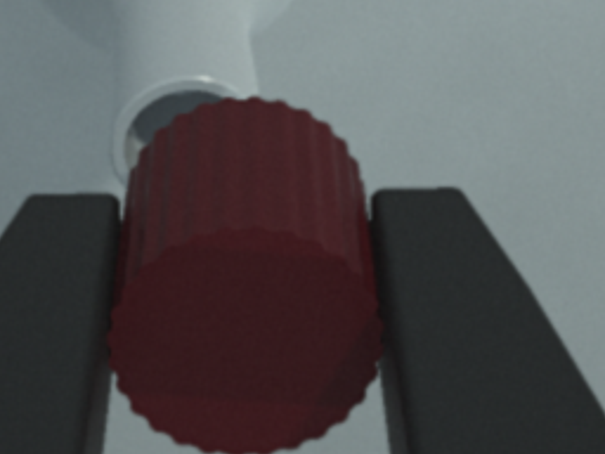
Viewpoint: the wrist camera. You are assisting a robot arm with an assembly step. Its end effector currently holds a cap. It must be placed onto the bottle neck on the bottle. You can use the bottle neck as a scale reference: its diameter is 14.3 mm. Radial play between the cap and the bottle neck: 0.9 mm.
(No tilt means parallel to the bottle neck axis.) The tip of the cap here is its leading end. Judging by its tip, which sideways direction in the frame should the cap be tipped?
Left
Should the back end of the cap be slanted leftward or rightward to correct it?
It should be slanted rightward.
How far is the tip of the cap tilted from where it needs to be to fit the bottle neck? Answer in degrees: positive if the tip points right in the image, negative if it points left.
+5°
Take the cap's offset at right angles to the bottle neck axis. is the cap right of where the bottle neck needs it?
yes
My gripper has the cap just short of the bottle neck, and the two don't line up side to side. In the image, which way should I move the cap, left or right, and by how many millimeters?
Left, 4.5 mm
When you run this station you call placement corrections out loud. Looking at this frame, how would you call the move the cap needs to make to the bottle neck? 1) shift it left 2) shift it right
1
